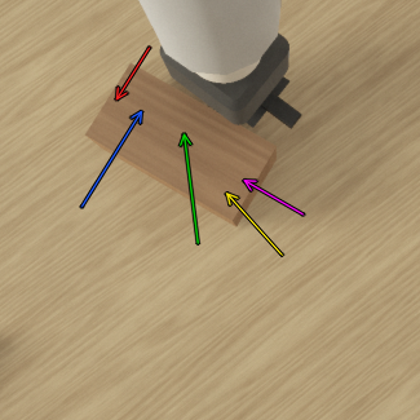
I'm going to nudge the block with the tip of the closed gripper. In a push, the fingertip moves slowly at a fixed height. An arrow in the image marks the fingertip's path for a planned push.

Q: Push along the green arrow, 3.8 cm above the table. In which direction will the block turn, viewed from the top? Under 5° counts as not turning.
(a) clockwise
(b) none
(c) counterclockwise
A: c
